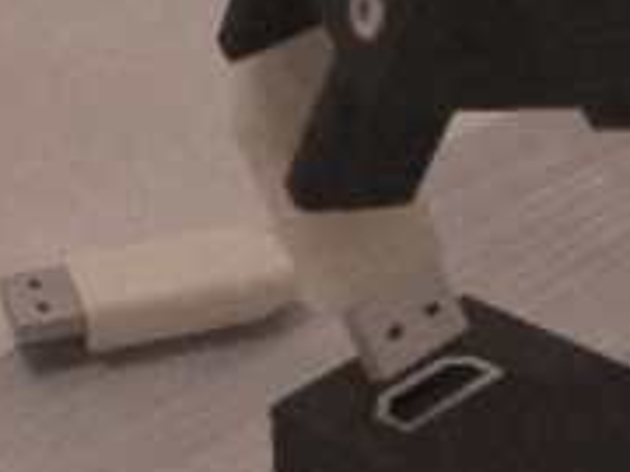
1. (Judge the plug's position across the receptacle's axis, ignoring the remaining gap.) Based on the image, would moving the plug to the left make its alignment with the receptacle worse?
Yes

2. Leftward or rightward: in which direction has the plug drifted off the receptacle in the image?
Leftward

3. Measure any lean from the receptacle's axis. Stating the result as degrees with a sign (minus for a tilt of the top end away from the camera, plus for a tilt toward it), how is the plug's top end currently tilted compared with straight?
-20.3°

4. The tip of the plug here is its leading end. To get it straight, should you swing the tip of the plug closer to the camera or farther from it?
farther

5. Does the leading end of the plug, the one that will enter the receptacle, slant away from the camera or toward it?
toward

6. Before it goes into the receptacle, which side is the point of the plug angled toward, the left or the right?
It's angled toward the right.

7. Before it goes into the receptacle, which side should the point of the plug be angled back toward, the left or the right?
It should be angled back toward the left.

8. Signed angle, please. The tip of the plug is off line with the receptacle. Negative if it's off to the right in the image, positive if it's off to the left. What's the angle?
-23.7°
